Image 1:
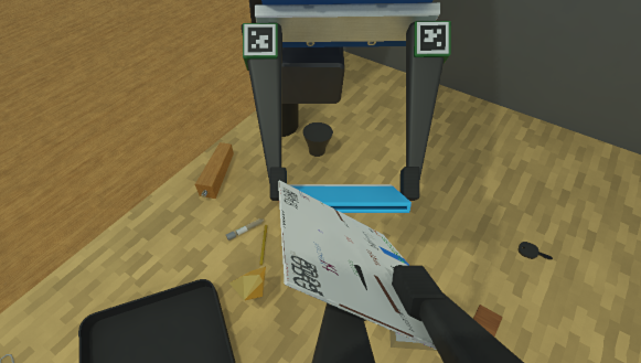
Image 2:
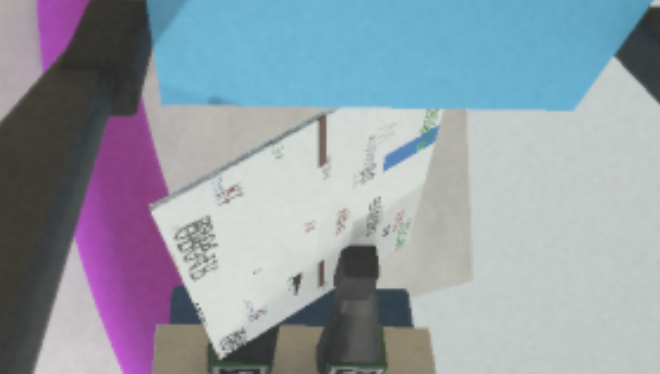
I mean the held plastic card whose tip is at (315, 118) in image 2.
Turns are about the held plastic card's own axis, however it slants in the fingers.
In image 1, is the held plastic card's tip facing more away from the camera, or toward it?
away

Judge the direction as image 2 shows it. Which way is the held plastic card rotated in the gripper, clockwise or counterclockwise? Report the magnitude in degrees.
counterclockwise, 29°

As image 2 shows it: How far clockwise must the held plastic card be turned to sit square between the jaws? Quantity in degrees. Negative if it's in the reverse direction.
29
